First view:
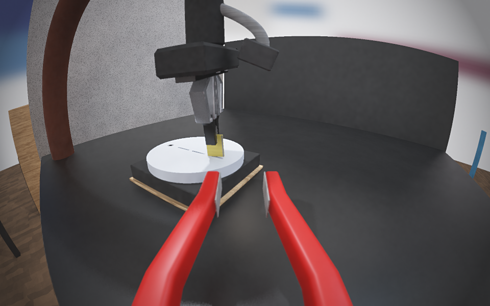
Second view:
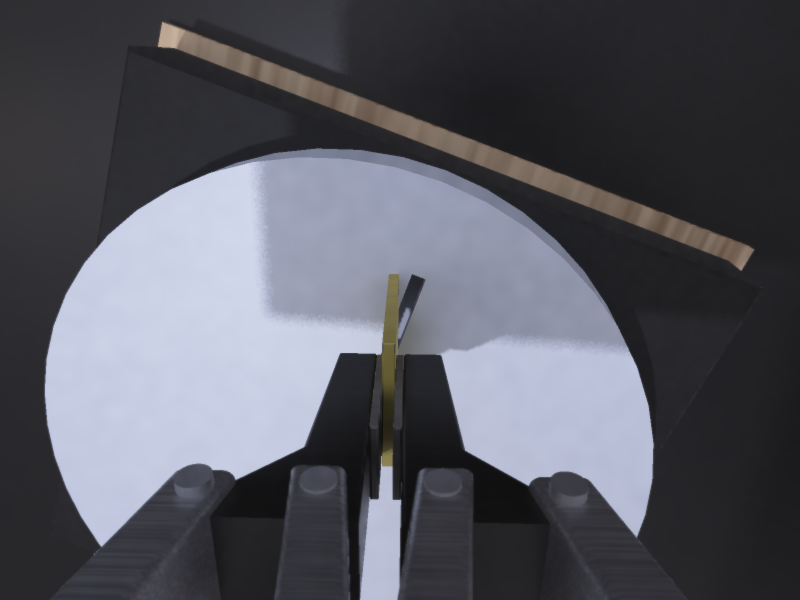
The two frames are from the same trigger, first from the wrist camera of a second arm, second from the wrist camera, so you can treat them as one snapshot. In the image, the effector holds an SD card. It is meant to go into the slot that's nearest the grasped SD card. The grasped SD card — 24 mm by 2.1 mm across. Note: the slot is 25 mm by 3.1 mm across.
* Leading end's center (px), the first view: (216, 156)
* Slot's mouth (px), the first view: (215, 156)
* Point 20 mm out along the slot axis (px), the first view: (215, 142)
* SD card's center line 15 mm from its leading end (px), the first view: (215, 146)
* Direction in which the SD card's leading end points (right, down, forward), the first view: [0.02, 0.89, 0.46]
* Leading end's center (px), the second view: (393, 326)
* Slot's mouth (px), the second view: (398, 327)
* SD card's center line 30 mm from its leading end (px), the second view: (388, 401)
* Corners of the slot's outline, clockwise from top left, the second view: (411, 274), (425, 279), (386, 377), (373, 372)
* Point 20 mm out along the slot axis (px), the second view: (384, 370)
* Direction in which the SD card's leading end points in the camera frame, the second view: [0.02, -0.39, 0.92]
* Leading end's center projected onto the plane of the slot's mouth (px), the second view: (393, 325)
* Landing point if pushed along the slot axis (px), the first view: (216, 156)
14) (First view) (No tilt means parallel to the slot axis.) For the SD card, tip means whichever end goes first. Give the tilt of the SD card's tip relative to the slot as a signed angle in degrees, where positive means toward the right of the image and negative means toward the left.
+4°
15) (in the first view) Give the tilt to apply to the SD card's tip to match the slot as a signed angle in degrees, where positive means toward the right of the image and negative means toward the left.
-4°
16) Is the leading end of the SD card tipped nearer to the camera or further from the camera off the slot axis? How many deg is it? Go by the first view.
Further, 6 deg
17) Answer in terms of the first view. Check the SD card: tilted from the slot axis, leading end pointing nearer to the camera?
No
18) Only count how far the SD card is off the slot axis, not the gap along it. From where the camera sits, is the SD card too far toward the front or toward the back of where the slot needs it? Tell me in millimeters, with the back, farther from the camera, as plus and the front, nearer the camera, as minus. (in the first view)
+0.9 mm
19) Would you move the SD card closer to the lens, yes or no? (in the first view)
Yes
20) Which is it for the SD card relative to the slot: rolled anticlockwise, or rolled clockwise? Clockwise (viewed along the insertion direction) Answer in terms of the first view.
Anticlockwise
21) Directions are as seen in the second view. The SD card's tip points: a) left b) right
a
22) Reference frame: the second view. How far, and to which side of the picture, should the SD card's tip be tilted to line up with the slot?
7° to the right
